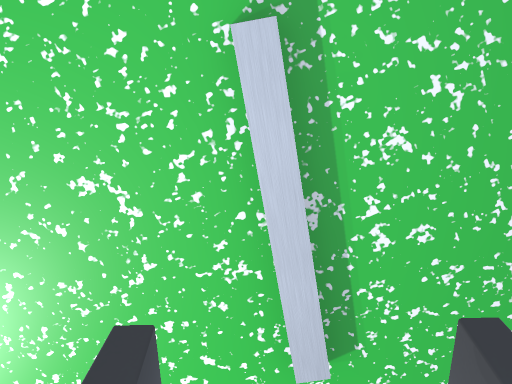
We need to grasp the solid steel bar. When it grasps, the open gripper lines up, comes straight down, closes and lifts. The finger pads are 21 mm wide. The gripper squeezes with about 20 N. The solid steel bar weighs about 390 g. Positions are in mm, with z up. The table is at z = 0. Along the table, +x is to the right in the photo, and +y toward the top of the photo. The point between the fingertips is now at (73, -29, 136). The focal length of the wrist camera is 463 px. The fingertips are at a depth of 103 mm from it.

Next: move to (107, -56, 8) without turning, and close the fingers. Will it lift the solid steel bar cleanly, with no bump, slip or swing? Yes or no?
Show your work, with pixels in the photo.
Open fingertips: (279, 226) and (409, 223)
Their height above the table: 8 mm
Way in: a finger hits the solid steel bar at (278, 249).
Answer: No

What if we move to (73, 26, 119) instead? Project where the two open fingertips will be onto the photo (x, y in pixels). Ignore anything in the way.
(154, 99) and (459, 92)

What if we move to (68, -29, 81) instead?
(177, 247) and (372, 243)
